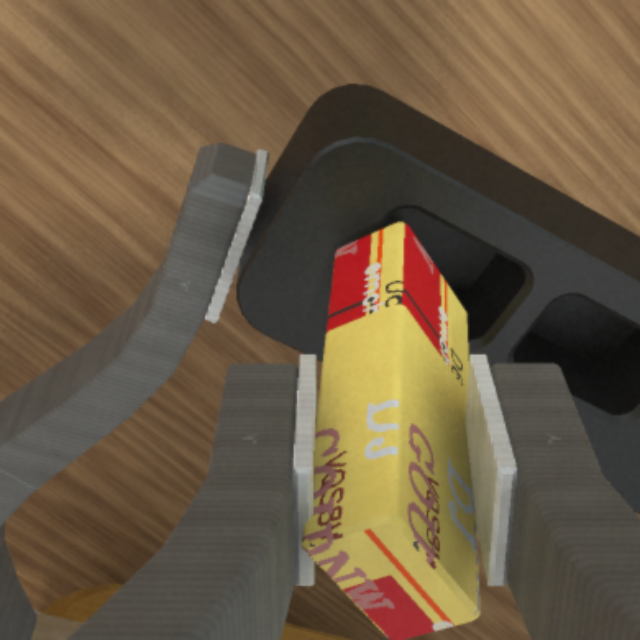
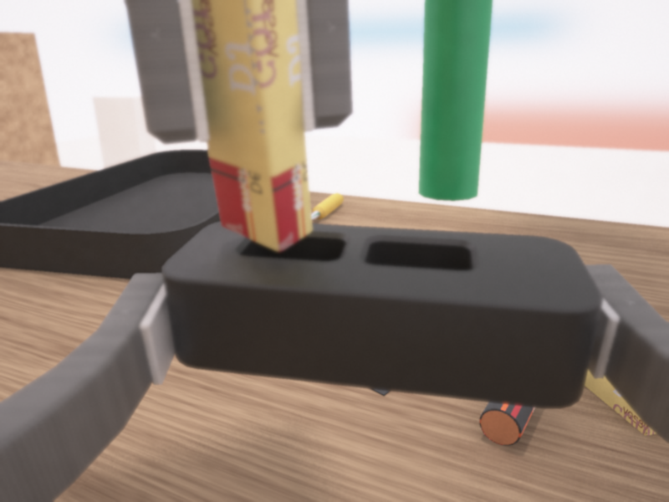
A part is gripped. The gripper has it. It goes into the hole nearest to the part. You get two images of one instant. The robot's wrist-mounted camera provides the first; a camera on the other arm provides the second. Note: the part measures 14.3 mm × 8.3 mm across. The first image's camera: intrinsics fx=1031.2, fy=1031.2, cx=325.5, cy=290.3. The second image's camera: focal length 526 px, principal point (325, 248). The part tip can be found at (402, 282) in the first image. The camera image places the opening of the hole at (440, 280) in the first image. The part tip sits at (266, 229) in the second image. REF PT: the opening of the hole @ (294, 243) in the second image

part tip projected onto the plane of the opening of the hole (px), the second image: (267, 244)

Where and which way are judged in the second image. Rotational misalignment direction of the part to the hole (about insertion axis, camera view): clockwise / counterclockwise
clockwise

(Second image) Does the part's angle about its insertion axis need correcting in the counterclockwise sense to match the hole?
Yes.

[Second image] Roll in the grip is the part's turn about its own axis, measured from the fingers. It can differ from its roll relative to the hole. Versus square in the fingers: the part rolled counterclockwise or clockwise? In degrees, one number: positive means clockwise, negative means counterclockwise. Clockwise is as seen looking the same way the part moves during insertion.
-31
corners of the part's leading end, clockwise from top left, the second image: (223, 227), (254, 209), (310, 231), (280, 252)
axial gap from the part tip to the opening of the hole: 2.8 mm
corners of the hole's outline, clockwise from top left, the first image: (400, 204), (535, 276), (476, 350), (345, 284)
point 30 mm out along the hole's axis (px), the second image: (285, 56)
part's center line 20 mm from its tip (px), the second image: (251, 112)

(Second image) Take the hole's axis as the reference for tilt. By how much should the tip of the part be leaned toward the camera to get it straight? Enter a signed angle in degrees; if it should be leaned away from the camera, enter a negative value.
9°

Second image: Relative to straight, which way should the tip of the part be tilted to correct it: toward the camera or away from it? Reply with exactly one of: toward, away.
toward
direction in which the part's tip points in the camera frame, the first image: [0.08, -0.63, 0.77]
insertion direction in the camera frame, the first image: [-0.01, -0.51, 0.86]
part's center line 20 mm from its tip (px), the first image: (397, 423)
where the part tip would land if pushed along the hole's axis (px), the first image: (400, 269)
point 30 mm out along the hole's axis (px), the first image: (478, 465)
